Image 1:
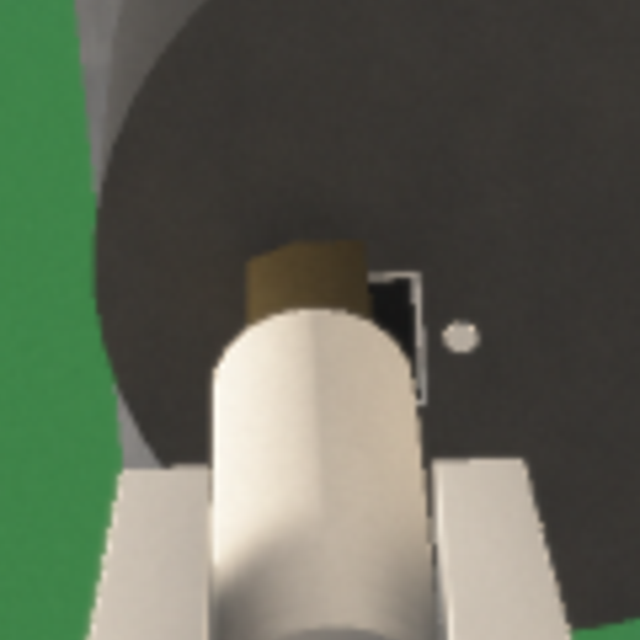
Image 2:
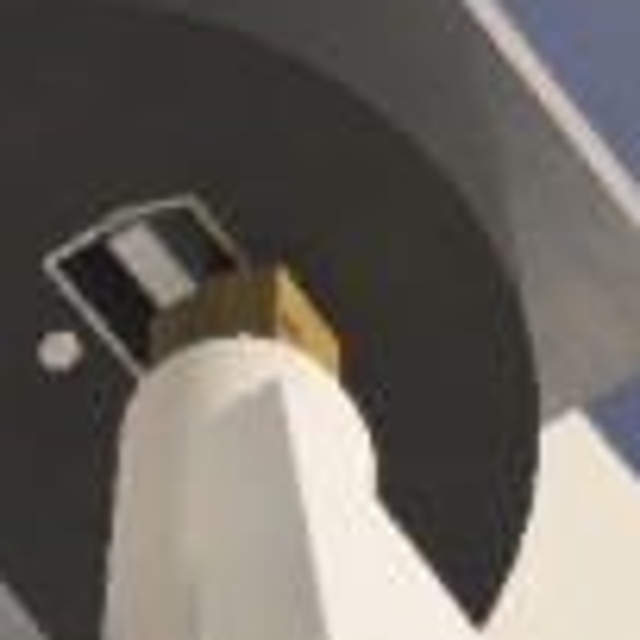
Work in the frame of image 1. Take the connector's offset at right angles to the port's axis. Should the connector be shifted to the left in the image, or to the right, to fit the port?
It should be shifted to the right.

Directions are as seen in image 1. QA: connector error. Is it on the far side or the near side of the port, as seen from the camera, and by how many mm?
Near side, 4 mm

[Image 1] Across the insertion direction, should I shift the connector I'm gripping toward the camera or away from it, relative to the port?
I should shift it away from the camera.

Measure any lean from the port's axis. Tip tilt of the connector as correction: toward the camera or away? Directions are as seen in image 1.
As correction, the tip should be tilted 3° away from the camera.

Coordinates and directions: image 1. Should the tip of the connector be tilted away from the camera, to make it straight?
Yes
